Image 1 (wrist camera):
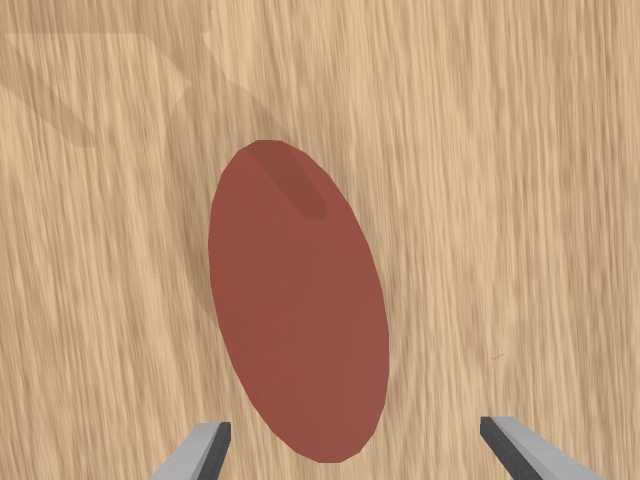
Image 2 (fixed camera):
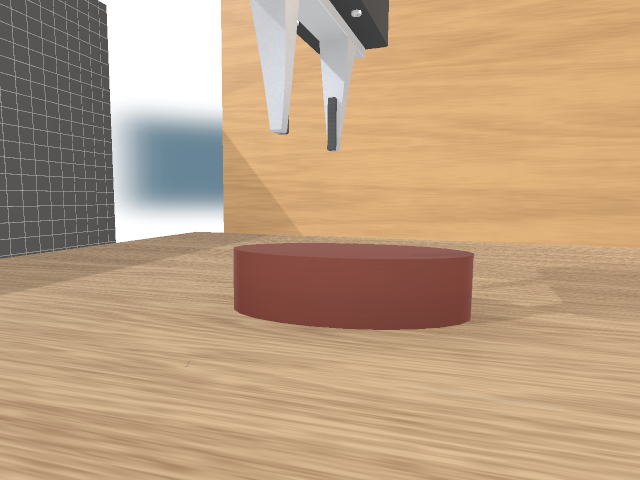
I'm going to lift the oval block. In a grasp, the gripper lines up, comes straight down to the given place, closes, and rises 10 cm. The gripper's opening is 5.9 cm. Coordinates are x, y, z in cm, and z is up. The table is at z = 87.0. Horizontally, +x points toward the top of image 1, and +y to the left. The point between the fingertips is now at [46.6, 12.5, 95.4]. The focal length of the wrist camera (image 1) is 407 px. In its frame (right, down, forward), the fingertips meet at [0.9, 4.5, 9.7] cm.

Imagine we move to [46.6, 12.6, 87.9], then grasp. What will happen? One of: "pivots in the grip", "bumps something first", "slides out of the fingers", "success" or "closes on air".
bumps something first

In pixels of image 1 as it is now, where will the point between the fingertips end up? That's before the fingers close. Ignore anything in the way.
[334, 329]

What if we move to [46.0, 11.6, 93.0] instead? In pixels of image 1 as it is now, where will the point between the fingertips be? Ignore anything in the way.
[377, 401]

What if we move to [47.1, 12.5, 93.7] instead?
[349, 376]

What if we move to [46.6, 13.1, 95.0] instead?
[328, 418]
